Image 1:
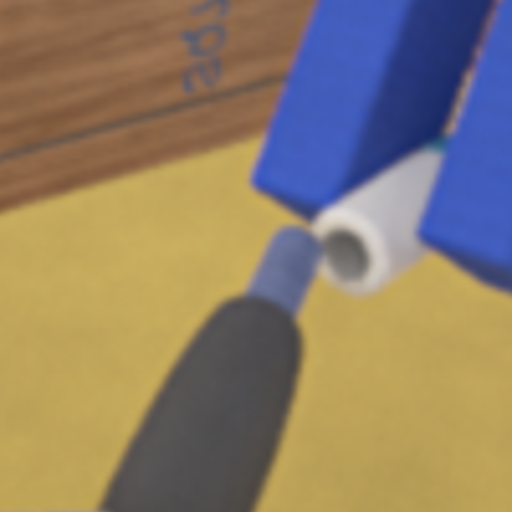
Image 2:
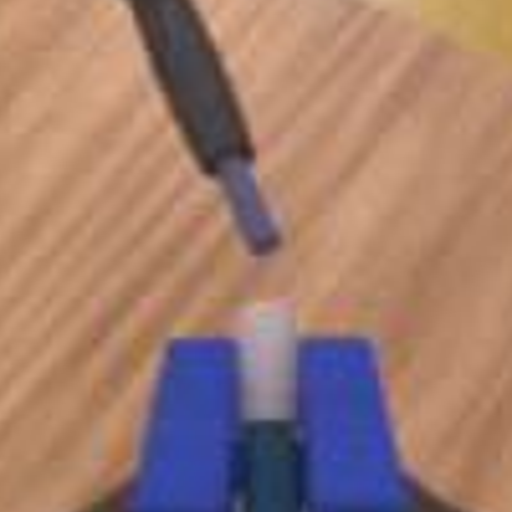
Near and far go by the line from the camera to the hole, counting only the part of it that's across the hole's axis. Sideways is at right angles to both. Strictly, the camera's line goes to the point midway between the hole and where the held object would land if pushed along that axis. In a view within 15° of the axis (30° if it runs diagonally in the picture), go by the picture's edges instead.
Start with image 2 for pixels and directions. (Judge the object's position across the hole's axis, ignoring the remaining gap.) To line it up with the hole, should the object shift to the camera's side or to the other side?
the other side

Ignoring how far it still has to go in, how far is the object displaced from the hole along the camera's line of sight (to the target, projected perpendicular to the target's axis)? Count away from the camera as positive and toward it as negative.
-3.4 mm

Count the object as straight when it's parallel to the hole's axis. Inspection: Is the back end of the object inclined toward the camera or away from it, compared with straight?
The back end is inclined 4° away from the camera.

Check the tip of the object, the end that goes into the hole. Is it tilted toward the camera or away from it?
Toward the camera

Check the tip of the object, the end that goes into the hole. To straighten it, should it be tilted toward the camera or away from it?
Away from it

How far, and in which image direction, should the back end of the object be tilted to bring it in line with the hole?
21° to the right

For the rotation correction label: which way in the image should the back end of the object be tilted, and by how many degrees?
Right, 21°

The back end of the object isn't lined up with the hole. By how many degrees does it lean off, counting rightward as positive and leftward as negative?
-21°
